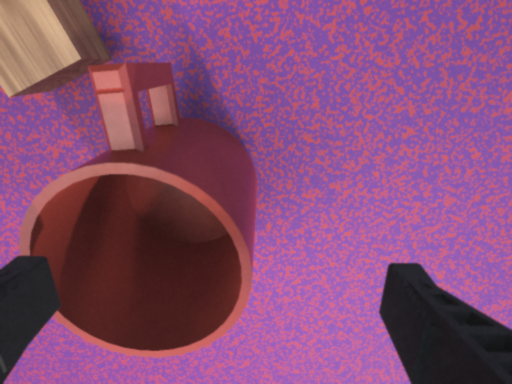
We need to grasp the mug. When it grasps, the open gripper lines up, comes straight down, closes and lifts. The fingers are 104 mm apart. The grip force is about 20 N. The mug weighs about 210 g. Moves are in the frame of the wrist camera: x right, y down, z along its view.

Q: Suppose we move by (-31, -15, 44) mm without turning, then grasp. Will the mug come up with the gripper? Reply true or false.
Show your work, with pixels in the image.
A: Open fingertips: (49, 222) and (276, 226)
Their height above the table: 49 mm
Way in: clear.
The fingers overlap it by 36 mm from their tips.
Width at the pads: 79 mm
Once gripped, the pads press on it head-on.
Weight: about 210 g
Center of mass: (172, 200), 6 mm horizontally from the middle of where it's gripped
The pads can hold that.
Answer: true

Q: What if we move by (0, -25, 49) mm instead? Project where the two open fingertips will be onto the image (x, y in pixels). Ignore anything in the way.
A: (121, 199) and (340, 202)

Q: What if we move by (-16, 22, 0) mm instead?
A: (5, 350) and (331, 358)

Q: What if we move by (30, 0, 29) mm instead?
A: (172, 262) and (428, 267)
